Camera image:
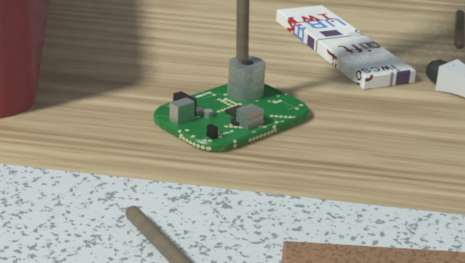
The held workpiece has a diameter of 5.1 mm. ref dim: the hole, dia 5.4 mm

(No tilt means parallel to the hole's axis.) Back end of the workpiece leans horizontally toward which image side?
Left
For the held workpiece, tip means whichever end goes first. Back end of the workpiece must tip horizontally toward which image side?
Right
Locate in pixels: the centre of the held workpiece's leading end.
x=242, y=61
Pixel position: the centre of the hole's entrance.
x=247, y=62
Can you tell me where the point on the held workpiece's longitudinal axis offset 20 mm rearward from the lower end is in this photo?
x=242, y=15
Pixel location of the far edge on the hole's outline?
x=247, y=60
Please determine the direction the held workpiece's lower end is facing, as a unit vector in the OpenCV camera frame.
[-0.01, 0.88, 0.47]
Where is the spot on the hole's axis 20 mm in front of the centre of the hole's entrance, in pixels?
x=250, y=15
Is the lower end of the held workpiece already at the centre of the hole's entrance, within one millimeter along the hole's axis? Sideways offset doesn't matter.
Yes
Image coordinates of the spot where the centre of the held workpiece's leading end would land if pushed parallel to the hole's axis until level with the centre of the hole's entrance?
x=242, y=62
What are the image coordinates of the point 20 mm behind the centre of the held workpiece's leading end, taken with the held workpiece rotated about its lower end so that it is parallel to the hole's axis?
x=245, y=15
